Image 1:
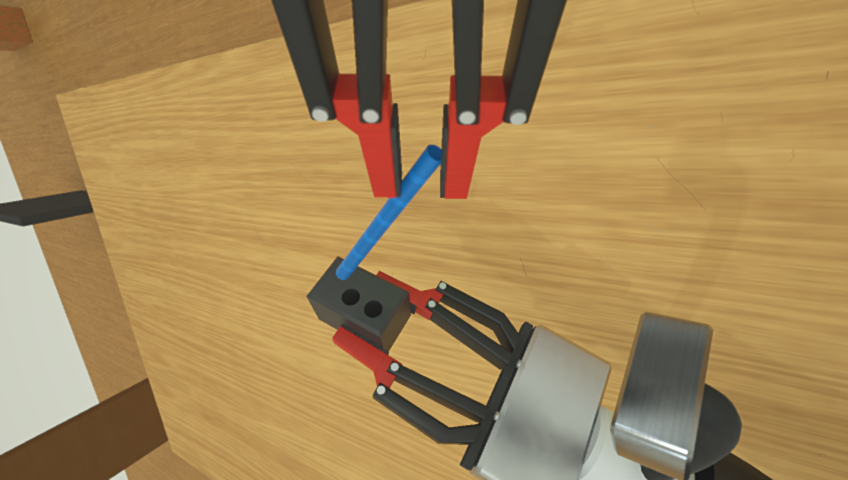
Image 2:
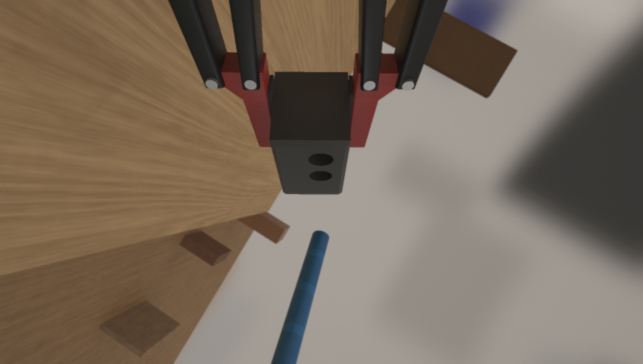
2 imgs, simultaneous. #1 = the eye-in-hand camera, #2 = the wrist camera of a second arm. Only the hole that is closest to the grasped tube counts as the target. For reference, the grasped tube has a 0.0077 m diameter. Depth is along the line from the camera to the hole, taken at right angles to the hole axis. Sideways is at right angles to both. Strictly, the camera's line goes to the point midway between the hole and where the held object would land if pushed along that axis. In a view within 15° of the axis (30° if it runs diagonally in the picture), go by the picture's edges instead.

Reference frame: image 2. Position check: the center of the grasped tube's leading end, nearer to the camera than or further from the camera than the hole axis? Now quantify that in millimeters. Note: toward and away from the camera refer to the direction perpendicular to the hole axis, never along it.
0 mm
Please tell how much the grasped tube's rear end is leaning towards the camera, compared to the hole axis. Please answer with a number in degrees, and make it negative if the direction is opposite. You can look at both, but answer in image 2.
25
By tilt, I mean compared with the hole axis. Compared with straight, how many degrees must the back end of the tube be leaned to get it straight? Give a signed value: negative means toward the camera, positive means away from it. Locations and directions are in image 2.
+25°
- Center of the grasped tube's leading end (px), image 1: (342, 273)
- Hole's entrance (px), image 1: (350, 297)
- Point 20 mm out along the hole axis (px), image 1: (345, 281)
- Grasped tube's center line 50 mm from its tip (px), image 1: (378, 226)
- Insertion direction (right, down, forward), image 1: [0.00, 0.55, 0.83]
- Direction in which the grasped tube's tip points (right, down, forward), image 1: [-0.47, 0.48, 0.74]
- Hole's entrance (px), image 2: (320, 176)
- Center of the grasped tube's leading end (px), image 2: (320, 236)
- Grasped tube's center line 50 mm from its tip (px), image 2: (286, 354)
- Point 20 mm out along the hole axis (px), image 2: (320, 215)
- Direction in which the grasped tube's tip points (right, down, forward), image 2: [0.22, -0.62, 0.75]
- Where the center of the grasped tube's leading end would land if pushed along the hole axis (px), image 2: (320, 175)
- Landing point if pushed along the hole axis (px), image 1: (350, 297)
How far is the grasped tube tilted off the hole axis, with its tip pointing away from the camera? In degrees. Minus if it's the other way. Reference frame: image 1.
12
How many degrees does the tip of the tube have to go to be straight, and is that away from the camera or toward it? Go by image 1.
12°, toward the camera
